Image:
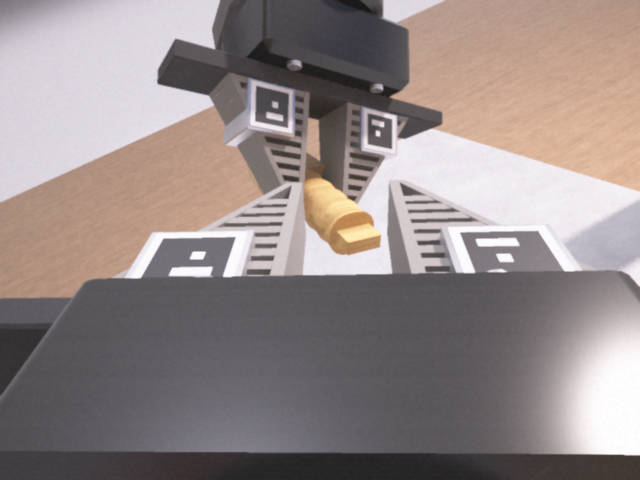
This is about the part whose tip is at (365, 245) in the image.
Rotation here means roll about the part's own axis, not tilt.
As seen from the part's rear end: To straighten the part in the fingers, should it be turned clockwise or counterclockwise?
counterclockwise
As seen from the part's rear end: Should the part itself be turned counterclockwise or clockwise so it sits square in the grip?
counterclockwise
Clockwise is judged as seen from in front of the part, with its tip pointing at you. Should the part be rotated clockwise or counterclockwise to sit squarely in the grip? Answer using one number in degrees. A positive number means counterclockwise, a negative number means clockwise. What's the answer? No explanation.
-17
